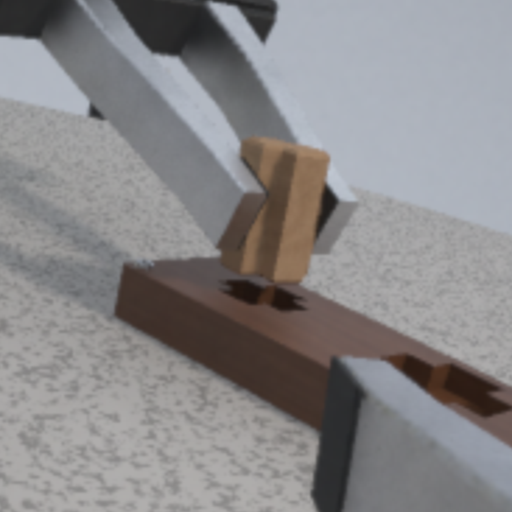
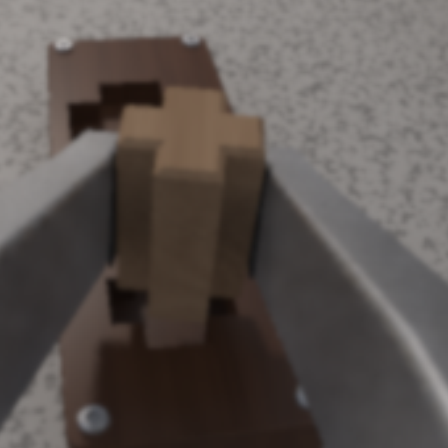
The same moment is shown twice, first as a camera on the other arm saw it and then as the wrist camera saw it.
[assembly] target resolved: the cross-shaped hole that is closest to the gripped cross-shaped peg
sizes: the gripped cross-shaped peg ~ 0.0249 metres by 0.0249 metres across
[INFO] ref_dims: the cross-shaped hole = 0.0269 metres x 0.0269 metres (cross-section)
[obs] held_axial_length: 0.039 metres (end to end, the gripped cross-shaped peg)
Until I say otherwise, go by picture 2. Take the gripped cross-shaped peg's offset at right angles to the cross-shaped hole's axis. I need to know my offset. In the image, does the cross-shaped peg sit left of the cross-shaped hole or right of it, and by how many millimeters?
Right of it, 2 mm

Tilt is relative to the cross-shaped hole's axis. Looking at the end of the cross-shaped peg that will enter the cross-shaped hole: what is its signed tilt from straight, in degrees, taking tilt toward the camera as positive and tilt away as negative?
-2°

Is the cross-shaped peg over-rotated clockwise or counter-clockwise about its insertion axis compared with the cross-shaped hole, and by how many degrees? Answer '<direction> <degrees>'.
clockwise 13

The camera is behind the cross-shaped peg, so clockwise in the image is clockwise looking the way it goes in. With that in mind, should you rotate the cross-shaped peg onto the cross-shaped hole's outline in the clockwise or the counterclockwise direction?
Rotate it in the counterclockwise direction.

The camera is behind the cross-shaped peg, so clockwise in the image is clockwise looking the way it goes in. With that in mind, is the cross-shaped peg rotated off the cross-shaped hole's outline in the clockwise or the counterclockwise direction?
It's rotated off in the clockwise direction.
